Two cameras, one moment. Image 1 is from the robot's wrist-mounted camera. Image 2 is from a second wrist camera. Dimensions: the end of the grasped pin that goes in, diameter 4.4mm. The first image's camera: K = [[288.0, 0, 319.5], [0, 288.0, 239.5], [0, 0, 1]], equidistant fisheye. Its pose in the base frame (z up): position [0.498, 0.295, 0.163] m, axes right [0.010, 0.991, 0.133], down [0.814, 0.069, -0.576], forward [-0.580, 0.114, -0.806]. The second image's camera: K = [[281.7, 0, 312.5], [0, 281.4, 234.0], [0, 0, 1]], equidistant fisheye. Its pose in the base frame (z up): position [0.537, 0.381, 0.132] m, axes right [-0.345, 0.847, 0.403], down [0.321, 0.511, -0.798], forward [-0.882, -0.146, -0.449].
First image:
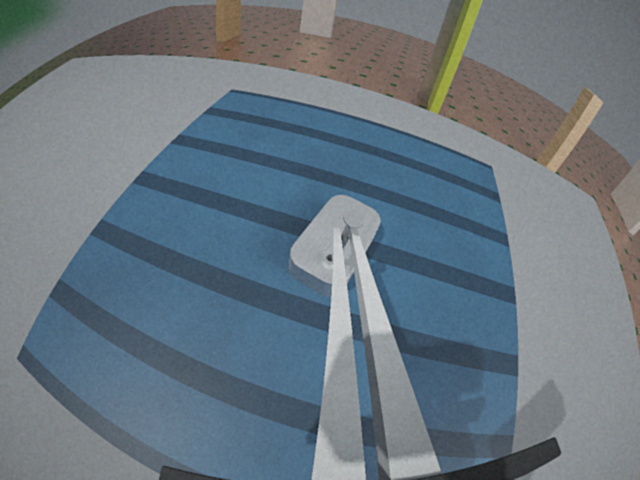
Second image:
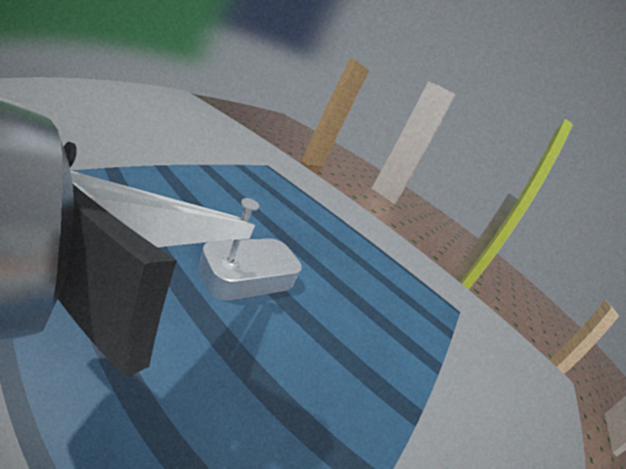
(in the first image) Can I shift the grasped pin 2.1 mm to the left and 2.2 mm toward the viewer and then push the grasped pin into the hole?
No. That move goes the wrong way. Swing the grasped pin's rear end 3.7° to the left and 3.7° away from the viewer, pivoting on its tip. Shift the grasped pin 2.1 mm to the left and 2.2 mm away from the viewer. Then push it straight in.
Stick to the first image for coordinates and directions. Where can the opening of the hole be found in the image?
[330, 257]
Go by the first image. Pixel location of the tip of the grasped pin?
[333, 261]
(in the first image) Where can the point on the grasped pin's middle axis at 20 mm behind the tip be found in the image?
[341, 244]
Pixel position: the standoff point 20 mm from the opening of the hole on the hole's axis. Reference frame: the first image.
[336, 238]
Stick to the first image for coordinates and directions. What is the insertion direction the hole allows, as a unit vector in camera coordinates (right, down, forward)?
[-0.13, 0.58, 0.81]
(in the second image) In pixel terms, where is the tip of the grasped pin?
[230, 261]
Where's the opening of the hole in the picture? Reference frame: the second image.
[230, 259]
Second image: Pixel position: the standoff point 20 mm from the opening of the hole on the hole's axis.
[239, 233]
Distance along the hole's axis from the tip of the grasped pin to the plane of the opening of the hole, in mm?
0.2 mm
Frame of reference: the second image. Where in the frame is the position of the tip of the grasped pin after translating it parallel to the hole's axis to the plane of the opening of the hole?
[230, 262]
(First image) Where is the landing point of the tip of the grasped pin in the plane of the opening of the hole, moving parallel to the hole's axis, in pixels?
[332, 262]
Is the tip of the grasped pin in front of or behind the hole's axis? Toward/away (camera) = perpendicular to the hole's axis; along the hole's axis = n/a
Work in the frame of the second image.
In front
